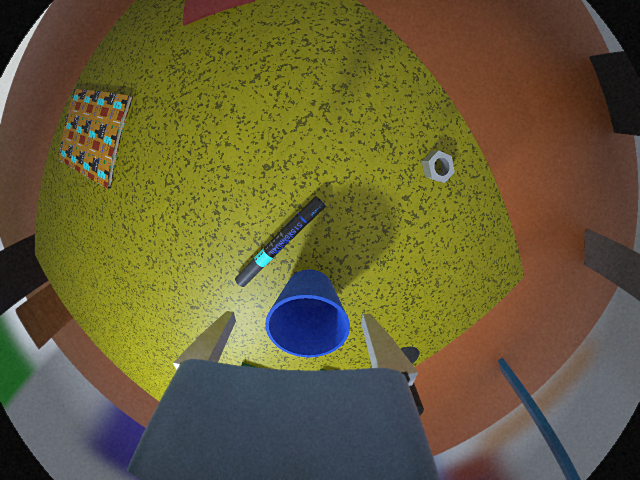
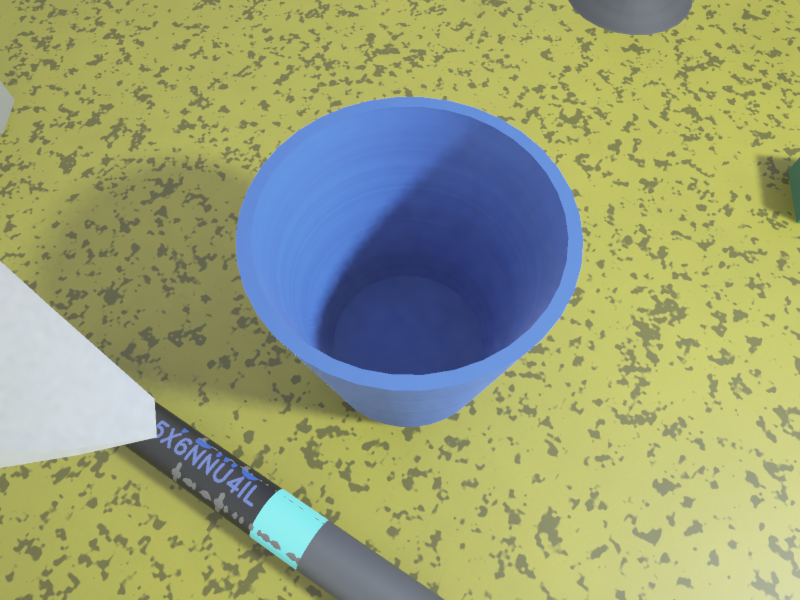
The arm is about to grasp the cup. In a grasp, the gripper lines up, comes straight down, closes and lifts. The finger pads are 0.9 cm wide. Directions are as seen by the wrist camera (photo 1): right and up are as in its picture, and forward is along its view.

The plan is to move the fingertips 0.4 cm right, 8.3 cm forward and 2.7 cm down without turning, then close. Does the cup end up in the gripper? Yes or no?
Yes

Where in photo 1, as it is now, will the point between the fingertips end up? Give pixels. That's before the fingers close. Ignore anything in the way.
(308, 315)

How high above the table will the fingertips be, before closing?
5.2 cm
